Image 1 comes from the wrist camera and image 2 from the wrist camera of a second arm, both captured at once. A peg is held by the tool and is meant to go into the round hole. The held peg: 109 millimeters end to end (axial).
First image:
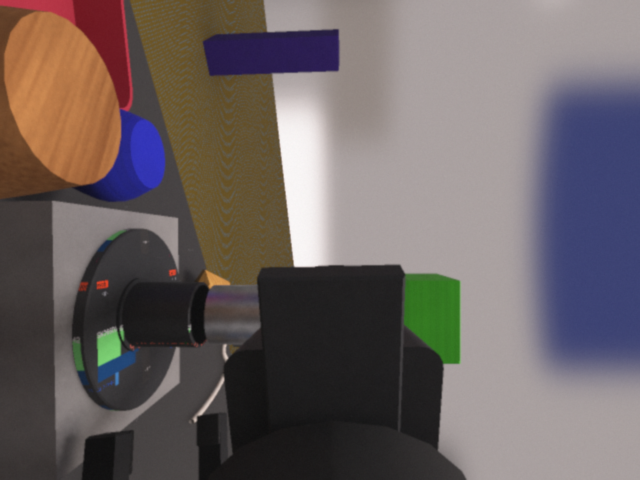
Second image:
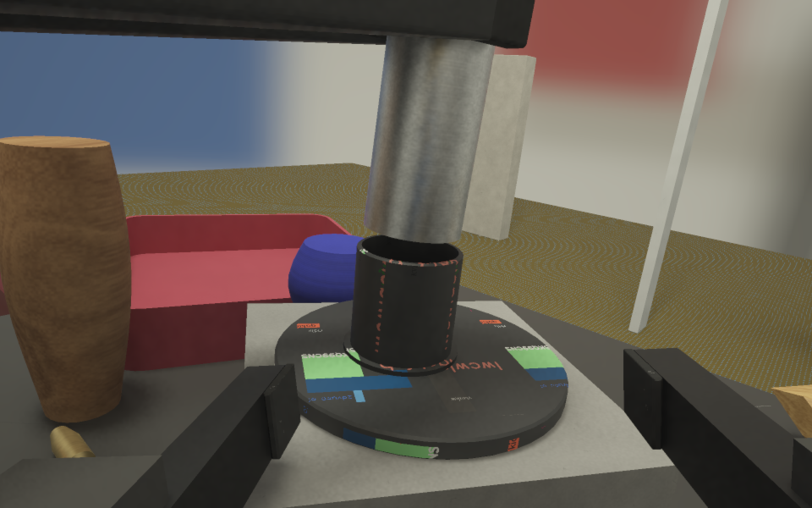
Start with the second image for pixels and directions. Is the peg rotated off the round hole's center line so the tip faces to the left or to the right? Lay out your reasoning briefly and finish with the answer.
Tip at [412, 228]
30 mm back along its center line: [429, 118]
If it were straight, that would be at [423, 117]
The difference has a component of 5.8 px to the right
At about 3.83 px/mm, that's 5.8 / 3.83 = 1.5 mm
Its back end leans asin(1.5 / 30) = 3° that way, so its tip points to the left
Final answer: left

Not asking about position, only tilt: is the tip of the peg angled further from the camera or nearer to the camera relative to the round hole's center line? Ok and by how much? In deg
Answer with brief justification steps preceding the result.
If it were straight, the peg would be seen about 76° from end-on
It's seen about 77° from end-on
Its back end leans 77 - 76 = 1° further from the camera, so its tip points nearer to the camera
Final answer: 1° nearer

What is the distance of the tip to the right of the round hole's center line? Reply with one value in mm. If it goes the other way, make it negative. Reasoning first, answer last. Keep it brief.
Tip at [412, 228], round hole at [410, 247]
Gap along the axis ≈ 5.5 mm
Pushed straight in, it lands at [410, 247]
Its miss has a component of 0.1 px to the left
Scale that way ≈ 3.56 px/mm
Offset = 0.1 / 3.56 = 0.0 mm
Final answer: 0.0
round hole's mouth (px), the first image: [202, 314]
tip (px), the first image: [213, 314]
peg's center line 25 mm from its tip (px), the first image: [267, 314]
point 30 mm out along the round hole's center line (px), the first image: [265, 314]
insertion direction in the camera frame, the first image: [-1.00, 0.01, 0.07]
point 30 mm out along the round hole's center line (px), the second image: [421, 138]
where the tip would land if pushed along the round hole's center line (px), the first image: [202, 314]

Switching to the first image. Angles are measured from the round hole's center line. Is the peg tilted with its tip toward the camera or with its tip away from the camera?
It's tilted 3° with its tip toward the camera.

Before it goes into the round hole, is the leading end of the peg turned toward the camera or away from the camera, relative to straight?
toward
